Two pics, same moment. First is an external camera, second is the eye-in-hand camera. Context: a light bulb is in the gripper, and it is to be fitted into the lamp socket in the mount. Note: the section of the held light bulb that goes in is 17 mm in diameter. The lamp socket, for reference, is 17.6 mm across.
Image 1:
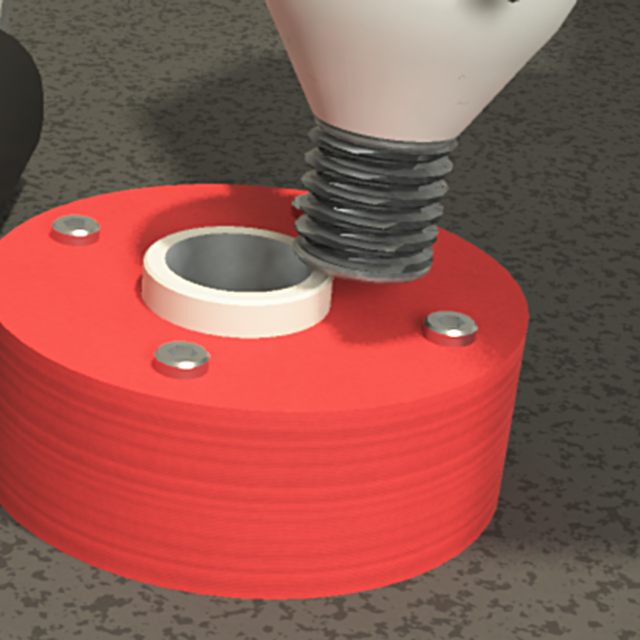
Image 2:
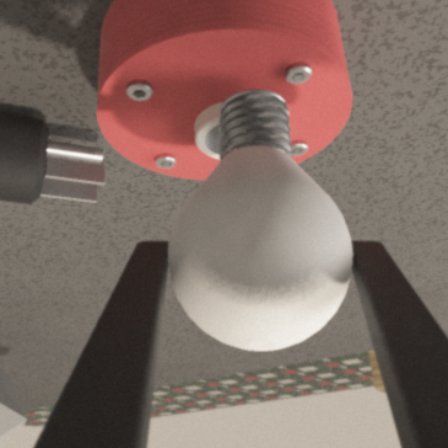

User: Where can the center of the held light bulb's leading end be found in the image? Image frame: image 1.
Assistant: (360, 260)
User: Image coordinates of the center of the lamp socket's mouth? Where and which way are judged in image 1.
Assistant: (238, 261)
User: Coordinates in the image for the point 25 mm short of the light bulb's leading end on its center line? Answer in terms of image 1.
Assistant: (398, 49)
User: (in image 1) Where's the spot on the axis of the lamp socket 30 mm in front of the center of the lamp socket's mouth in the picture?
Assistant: (259, 10)
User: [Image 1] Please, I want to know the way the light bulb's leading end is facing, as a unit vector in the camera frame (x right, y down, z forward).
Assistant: [-0.11, 0.89, 0.43]
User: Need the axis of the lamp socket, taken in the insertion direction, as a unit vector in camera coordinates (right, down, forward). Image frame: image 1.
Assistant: [-0.04, 0.87, 0.50]
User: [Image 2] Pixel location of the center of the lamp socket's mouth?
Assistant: (237, 139)
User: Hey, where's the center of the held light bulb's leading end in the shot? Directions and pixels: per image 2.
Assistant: (253, 110)
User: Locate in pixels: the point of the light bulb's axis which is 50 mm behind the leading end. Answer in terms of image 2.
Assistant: (261, 307)
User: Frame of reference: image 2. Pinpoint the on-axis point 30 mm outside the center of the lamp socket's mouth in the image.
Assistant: (245, 245)
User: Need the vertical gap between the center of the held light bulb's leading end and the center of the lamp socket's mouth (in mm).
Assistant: 1 mm
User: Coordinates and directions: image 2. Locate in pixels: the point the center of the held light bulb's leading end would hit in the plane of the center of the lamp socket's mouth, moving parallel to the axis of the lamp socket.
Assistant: (253, 107)
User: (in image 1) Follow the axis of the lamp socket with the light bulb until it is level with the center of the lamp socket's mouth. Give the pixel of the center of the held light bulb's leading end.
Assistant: (359, 267)
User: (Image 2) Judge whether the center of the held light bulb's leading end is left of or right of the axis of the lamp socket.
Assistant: Right
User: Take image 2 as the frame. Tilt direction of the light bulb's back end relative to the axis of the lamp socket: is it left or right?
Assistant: Left
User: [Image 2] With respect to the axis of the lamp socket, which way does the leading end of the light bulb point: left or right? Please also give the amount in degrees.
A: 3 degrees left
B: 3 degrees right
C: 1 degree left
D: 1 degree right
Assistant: B
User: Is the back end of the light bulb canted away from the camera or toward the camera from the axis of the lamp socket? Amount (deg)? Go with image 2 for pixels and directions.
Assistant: Toward, 5 degrees
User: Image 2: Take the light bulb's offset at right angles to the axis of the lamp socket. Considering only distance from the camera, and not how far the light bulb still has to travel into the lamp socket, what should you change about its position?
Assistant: Move it farther from the camera
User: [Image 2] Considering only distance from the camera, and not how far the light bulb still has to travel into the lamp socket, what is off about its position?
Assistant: It is too close to the camera
